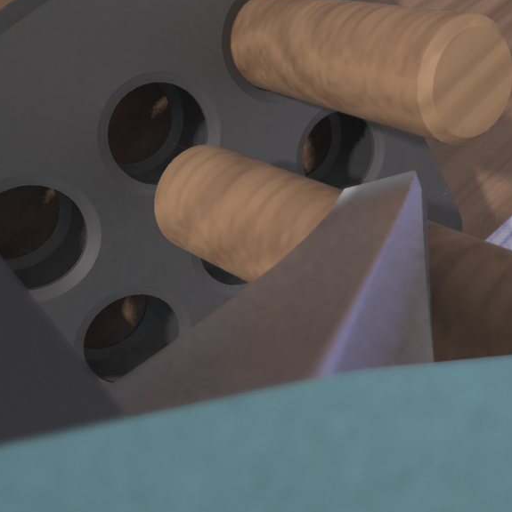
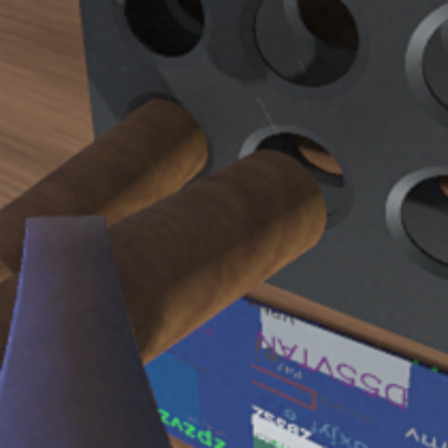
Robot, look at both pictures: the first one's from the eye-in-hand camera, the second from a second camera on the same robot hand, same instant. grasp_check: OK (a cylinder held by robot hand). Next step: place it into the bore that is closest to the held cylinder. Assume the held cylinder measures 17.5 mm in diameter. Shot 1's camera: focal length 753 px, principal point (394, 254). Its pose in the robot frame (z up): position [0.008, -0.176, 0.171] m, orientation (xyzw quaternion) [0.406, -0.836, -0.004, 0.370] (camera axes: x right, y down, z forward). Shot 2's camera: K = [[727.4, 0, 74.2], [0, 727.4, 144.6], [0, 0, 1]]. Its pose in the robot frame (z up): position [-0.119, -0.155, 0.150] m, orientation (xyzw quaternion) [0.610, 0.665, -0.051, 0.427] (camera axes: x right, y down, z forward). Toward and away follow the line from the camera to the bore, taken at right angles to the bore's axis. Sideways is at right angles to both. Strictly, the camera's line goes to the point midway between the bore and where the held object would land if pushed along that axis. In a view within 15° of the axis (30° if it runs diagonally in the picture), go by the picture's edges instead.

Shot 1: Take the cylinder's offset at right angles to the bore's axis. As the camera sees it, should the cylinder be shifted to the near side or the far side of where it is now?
the near side

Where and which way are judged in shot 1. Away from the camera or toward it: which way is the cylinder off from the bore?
away

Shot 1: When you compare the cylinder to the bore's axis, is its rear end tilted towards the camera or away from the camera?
away

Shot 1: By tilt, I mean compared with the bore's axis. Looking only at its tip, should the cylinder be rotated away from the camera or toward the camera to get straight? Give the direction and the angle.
Away from the camera, 10°
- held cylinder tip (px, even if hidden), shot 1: (197, 195)
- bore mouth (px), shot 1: (162, 135)
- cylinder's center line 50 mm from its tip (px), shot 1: (437, 299)
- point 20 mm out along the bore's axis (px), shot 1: (213, 160)
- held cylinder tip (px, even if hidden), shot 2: (280, 198)
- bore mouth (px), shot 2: (293, 179)
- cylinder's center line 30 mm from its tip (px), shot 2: (156, 274)
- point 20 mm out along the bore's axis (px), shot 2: (239, 238)
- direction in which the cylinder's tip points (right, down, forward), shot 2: [0.74, -0.30, 0.61]
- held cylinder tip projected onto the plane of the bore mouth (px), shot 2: (317, 158)
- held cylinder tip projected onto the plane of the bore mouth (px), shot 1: (163, 175)
